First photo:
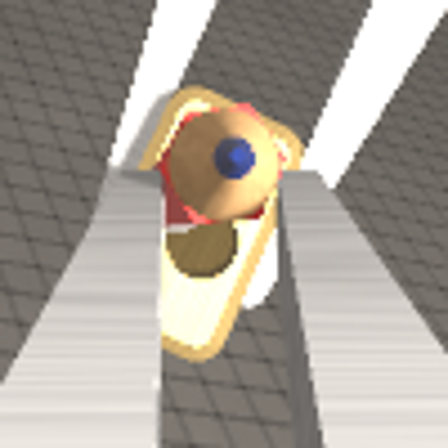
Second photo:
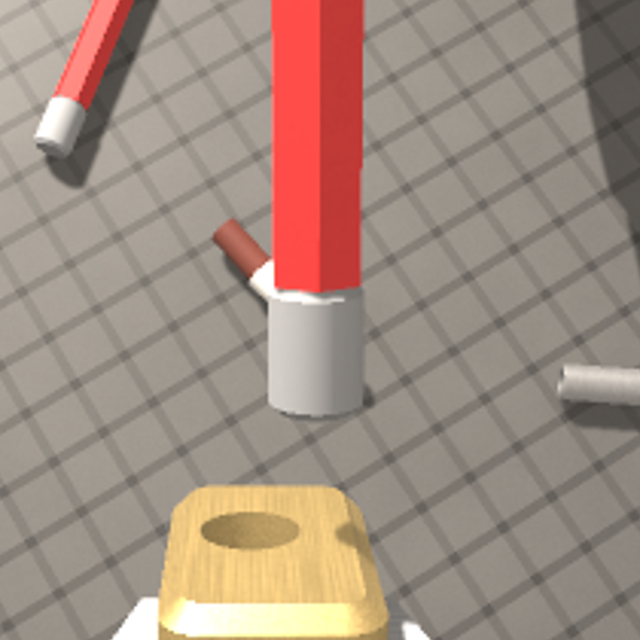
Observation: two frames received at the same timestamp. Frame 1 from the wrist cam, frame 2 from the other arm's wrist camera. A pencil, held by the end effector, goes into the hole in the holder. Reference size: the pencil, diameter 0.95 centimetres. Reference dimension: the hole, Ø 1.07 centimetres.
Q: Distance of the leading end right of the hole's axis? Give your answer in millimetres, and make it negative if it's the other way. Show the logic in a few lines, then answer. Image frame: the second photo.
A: Leading end at [315, 409], hole at [250, 530]
Gap along the axis ≈ 14.5 mm
Pushed straight in, it lands at [314, 545]
Its miss has a component of 63.7 px right
Scale that way ≈ 9.58 px/mm
Offset = 63.7 / 9.58 = 6.6 mm
So: 6.6
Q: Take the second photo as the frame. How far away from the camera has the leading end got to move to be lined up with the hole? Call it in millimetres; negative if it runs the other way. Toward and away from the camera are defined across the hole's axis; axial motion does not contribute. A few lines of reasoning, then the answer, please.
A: Leading end at [315, 409], hole at [250, 530]
Gap along the axis ≈ 14.5 mm
Pushed straight in, it lands at [314, 545]
Its miss has a component of 14.6 px towards the camera
Scale that way ≈ 3.67 px/mm
Offset = 14.6 / 3.67 = 4.0 mm
So: 4.0
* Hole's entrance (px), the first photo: [202, 241]
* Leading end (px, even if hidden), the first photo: [174, 195]
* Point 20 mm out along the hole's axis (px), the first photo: [205, 246]
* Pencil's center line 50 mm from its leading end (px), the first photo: [188, 186]
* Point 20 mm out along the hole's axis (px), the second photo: [250, 346]
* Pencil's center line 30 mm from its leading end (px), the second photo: [316, 107]
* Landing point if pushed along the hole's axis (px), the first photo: [173, 194]
